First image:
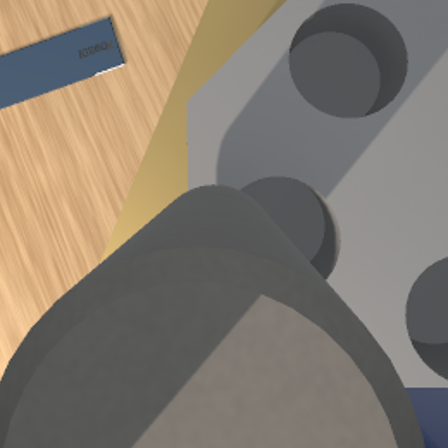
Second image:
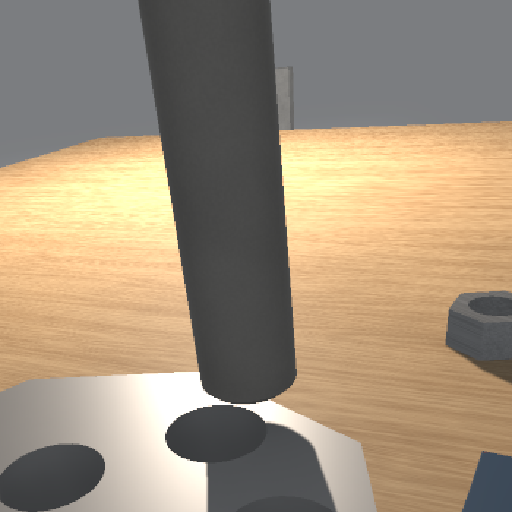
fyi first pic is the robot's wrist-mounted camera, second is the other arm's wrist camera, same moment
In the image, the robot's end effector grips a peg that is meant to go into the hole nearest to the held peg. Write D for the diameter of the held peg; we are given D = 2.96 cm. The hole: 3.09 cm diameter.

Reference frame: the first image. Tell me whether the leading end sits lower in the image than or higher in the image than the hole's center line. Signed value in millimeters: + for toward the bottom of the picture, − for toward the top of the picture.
1.2

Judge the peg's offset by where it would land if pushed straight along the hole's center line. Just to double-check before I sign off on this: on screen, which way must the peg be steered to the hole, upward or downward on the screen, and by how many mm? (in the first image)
Upward, 1.2 mm

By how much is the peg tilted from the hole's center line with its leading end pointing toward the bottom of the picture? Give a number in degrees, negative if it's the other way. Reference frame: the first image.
0
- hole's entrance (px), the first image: (279, 237)
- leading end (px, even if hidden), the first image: (215, 245)
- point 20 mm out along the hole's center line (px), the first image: (282, 246)
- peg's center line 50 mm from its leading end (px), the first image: (212, 281)
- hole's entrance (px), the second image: (215, 431)
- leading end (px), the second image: (249, 381)
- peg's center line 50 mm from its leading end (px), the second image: (230, 223)
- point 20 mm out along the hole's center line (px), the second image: (209, 373)
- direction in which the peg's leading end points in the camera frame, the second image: [0.14, 0.85, 0.51]
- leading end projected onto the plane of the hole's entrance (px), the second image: (251, 409)
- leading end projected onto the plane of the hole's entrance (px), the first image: (217, 241)

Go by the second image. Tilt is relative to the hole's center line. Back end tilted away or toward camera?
toward

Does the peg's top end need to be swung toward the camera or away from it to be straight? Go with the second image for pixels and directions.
The top end needs to be swung away from the camera.

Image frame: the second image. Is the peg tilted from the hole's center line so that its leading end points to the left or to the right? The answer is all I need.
right
